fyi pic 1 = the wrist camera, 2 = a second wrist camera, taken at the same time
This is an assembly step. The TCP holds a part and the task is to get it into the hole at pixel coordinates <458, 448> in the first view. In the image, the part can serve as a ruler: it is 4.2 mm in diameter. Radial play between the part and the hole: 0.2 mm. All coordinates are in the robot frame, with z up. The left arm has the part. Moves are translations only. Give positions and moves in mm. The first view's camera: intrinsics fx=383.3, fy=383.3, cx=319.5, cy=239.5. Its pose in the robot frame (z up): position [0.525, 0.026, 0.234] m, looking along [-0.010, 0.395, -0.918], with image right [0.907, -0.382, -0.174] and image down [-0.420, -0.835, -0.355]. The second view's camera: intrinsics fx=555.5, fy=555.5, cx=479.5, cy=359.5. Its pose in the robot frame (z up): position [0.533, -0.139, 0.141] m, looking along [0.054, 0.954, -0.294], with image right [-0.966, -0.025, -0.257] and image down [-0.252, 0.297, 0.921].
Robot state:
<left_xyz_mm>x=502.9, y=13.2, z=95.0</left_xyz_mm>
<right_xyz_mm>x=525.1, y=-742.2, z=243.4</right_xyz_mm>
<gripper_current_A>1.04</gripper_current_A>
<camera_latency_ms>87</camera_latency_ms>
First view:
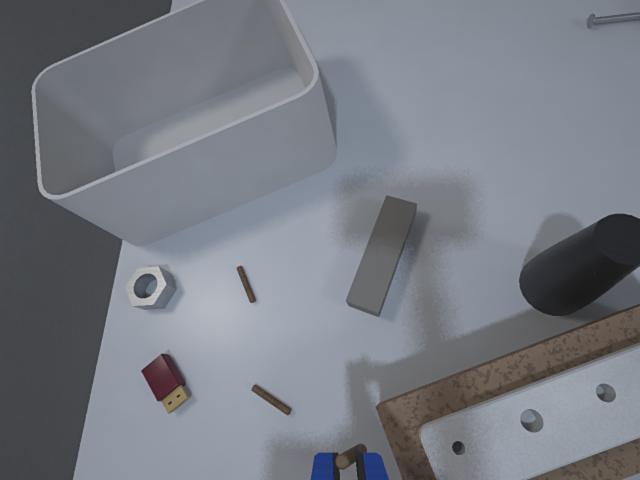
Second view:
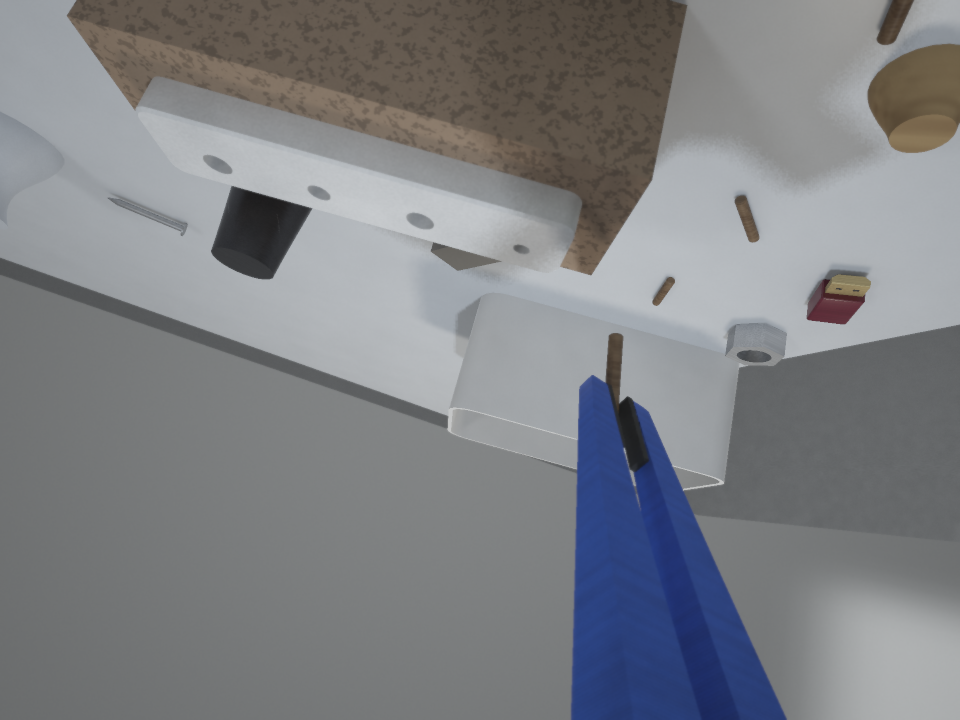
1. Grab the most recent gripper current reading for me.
1.04 A
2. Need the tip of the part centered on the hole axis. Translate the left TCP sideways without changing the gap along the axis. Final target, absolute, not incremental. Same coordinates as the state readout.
x=535.4, y=-0.7, z=95.0
